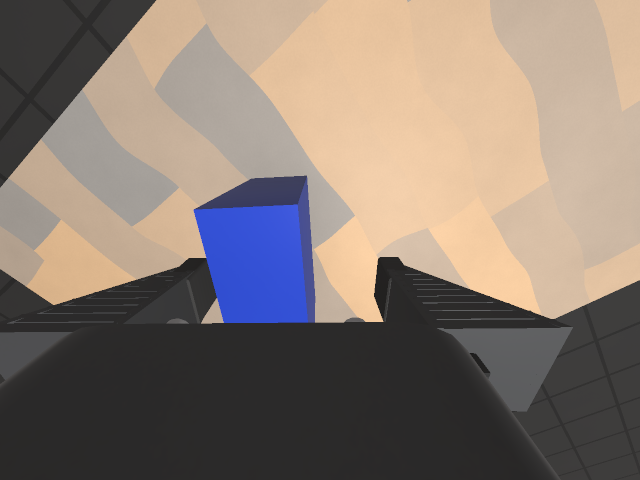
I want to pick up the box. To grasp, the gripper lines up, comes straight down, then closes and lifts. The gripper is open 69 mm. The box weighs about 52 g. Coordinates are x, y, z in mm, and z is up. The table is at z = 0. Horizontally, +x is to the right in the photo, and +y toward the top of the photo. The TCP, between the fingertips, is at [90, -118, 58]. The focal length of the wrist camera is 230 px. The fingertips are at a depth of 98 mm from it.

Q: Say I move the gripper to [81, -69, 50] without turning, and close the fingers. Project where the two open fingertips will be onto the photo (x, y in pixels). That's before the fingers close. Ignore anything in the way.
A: [174, 153] and [358, 153]

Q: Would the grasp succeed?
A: No.

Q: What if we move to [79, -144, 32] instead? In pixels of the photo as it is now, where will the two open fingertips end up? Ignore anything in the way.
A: [221, 291] and [340, 291]

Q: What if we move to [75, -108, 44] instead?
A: [190, 243] and [338, 242]

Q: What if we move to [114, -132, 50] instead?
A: [275, 293] and [418, 292]

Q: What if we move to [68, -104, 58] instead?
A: [152, 247] and [324, 246]
